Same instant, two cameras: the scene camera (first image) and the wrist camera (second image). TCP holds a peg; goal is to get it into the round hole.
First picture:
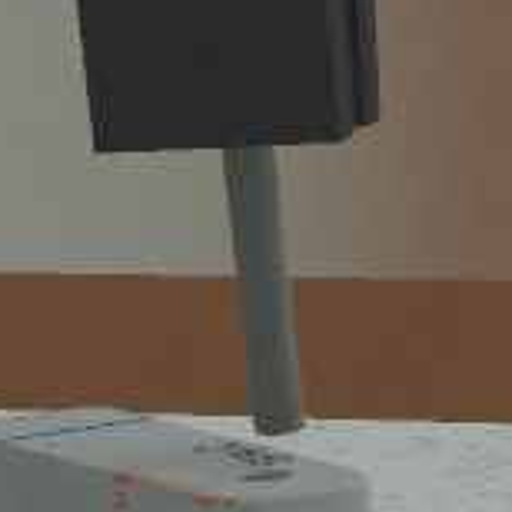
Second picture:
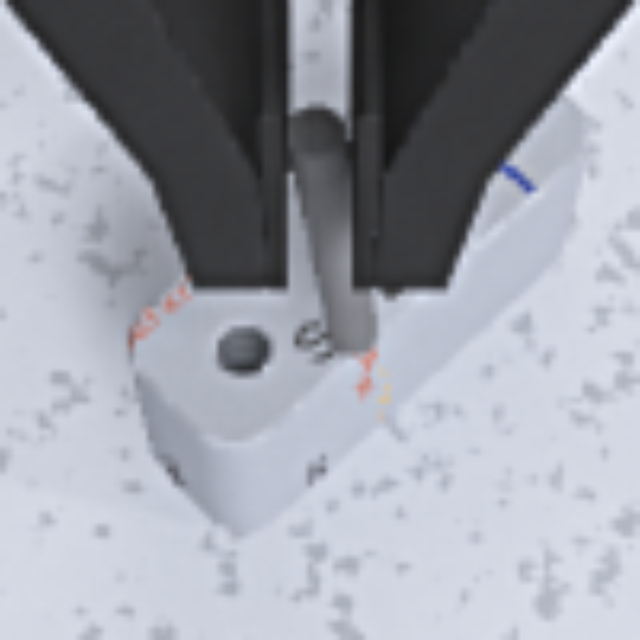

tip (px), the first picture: [279, 428]
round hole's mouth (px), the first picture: [260, 474]
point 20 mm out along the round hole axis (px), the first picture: [249, 252]
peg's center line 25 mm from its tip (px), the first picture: [249, 161]
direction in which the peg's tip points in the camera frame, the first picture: [0.08, 0.96, 0.28]
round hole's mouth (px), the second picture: [242, 347]
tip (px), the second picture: [353, 333]
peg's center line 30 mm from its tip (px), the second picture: [319, 158]
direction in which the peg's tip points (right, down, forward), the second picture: [0.10, 0.56, 0.82]
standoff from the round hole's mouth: 0.23 cm
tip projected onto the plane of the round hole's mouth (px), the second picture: [353, 344]
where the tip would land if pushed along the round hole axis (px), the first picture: [281, 452]
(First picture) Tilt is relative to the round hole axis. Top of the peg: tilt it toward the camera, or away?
Away
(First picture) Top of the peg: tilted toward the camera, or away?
Toward
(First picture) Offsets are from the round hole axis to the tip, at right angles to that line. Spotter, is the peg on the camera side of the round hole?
No
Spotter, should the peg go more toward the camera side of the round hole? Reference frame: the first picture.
Yes
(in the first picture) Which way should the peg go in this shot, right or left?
It should go left.
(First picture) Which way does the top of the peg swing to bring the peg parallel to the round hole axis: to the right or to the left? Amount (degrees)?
right, 4°
